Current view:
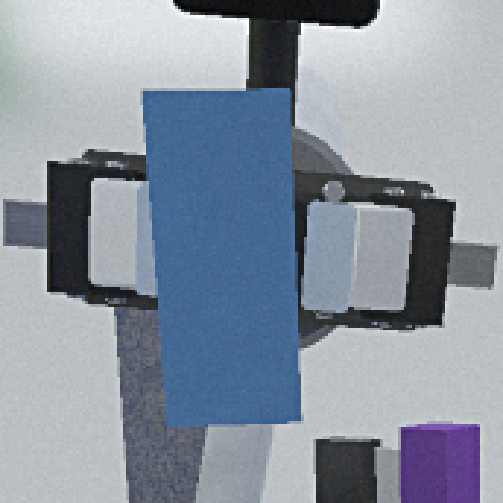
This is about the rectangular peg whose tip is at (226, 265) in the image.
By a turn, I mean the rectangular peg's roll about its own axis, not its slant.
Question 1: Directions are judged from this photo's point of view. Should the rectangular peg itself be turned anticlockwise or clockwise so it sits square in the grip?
clockwise
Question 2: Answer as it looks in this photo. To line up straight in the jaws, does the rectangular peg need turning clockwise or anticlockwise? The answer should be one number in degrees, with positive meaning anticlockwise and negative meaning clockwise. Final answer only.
-6
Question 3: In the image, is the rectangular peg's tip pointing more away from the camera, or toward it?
toward
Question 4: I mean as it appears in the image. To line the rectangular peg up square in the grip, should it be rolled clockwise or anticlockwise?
clockwise
